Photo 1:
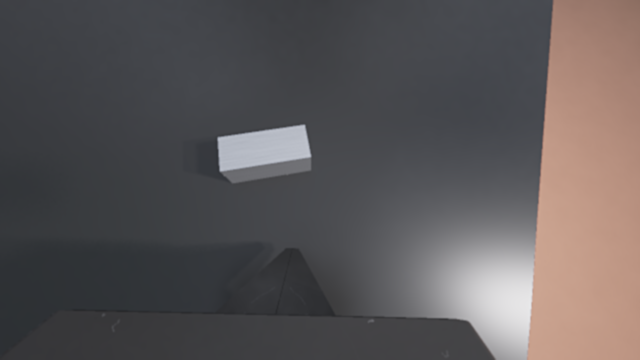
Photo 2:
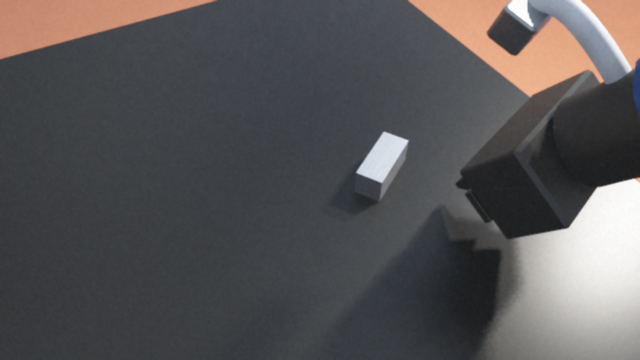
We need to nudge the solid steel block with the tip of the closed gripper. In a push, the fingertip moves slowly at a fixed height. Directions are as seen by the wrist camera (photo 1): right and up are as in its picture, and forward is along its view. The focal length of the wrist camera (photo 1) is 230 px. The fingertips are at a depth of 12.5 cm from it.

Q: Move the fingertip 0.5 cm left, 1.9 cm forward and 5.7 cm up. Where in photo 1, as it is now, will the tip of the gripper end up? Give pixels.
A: (288, 150)

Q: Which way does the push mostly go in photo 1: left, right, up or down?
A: up

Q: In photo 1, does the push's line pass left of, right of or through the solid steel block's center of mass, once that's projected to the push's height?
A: Right of it

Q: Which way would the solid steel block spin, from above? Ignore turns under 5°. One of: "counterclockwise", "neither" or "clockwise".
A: counterclockwise
